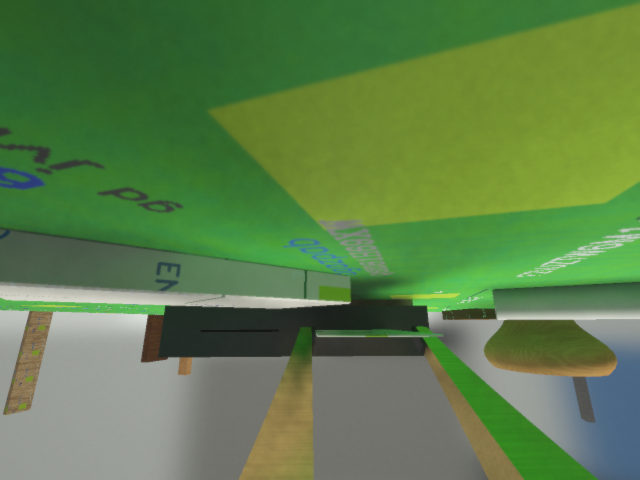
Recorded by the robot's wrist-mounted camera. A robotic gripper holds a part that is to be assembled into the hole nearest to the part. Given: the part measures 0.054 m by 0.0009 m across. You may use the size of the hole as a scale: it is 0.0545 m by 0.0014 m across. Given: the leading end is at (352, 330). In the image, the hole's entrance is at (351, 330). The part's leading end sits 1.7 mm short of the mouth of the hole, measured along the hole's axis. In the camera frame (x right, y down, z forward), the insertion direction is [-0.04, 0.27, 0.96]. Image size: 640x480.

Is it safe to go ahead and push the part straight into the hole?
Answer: Yes. It's lined up and straight, so push it straight in.
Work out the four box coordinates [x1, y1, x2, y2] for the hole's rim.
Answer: [314, 329, 388, 331]
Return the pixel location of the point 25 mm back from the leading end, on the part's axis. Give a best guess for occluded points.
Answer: (358, 331)
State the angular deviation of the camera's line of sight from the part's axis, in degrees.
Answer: 8
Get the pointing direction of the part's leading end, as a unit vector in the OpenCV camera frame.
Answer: [-0.04, 0.27, 0.96]
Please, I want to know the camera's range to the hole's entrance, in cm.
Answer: 22.0 cm
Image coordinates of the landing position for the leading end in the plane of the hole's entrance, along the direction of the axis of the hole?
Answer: (351, 330)
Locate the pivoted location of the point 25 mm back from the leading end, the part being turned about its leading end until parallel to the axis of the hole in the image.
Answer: (358, 331)
